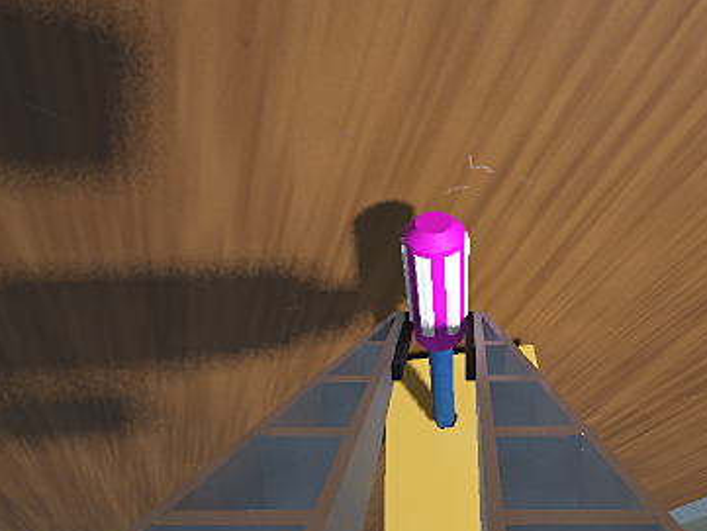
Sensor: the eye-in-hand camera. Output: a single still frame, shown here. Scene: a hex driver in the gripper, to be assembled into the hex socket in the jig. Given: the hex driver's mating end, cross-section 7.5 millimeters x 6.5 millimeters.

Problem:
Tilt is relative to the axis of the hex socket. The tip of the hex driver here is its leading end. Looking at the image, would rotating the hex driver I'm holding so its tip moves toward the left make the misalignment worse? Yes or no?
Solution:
Yes
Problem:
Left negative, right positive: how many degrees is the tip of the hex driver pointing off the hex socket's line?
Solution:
-6.8°
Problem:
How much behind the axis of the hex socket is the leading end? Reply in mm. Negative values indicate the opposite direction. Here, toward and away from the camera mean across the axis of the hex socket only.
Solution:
-1.8
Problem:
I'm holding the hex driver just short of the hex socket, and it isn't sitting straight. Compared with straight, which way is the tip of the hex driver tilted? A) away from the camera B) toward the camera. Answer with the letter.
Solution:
B
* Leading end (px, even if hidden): (444, 420)
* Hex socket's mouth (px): (445, 416)
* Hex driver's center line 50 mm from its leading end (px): (439, 332)
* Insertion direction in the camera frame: [0.08, 0.67, 0.74]
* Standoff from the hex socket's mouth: 2.1 mm
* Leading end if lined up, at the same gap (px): (445, 414)
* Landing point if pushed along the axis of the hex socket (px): (444, 422)
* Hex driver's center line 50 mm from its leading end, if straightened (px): (424, 354)
